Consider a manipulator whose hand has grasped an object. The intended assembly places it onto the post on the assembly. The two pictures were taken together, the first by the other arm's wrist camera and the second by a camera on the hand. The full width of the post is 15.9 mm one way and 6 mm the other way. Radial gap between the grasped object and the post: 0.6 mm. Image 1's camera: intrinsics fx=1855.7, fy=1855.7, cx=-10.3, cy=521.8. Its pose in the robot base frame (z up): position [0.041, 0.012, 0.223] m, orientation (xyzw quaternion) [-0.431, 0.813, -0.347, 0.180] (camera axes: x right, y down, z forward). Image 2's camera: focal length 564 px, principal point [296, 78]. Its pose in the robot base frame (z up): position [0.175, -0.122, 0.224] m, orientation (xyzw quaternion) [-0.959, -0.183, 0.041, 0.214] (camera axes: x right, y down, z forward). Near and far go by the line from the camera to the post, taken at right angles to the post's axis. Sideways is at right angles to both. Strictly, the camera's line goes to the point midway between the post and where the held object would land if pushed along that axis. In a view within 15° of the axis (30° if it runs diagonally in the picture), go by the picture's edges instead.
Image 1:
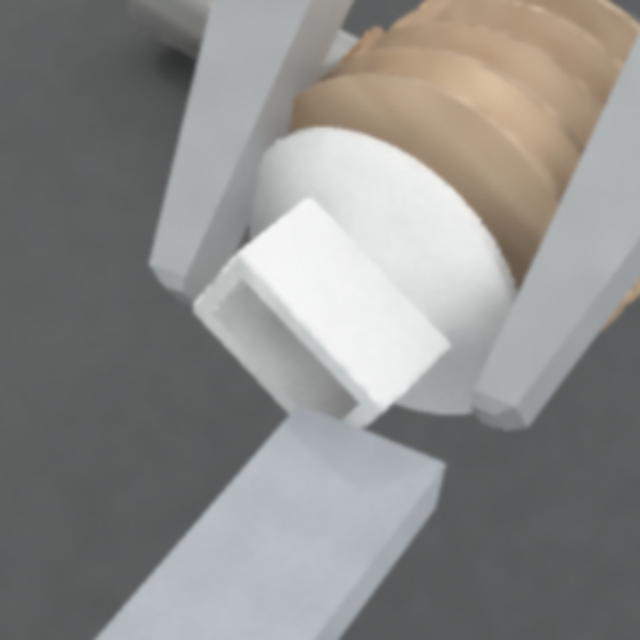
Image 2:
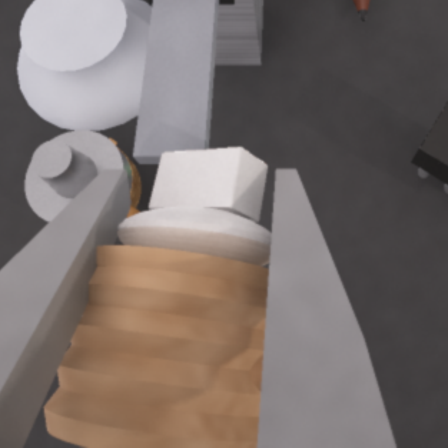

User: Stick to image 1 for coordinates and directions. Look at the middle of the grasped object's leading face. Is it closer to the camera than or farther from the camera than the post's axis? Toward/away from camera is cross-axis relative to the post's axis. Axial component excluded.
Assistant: Closer

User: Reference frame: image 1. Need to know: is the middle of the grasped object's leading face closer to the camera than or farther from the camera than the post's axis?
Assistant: Closer

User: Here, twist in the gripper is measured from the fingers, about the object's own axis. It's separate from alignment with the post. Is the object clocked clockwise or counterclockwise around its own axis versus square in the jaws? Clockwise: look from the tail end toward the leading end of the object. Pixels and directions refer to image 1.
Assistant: Counterclockwise

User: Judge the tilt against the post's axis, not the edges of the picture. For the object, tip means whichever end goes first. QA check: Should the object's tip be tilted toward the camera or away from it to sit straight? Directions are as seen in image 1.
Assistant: The tip should be tilted 5° toward the camera.

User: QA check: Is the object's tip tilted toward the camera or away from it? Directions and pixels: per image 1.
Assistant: The tip is tilted 5° away from the camera.

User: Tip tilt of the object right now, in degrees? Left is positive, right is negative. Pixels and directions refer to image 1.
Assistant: +6°

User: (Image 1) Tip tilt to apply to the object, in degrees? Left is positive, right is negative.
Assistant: -6°

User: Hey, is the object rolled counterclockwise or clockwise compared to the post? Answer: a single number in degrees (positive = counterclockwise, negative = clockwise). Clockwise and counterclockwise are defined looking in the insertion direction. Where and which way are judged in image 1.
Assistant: 28

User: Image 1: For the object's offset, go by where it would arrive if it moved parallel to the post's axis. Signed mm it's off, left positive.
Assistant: 13 mm

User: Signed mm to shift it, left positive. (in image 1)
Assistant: -13 mm
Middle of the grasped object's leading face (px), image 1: [284, 357]
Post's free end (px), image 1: [367, 455]
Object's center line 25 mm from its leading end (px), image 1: [418, 242]
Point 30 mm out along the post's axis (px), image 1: [487, 305]
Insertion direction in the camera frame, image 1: [-0.56, 0.57, -0.60]
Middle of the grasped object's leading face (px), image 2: [214, 158]
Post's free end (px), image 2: [171, 160]
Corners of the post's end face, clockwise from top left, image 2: [133, 156], [203, 156], [207, 164], [139, 164]
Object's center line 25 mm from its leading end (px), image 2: [190, 278]
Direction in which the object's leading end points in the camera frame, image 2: [0.13, -0.88, 0.45]
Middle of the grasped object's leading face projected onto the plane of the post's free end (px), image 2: [215, 151]
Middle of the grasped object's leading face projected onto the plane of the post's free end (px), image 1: [276, 365]

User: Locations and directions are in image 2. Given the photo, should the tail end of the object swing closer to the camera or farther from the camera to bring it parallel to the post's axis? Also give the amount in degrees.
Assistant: 1 deg farther
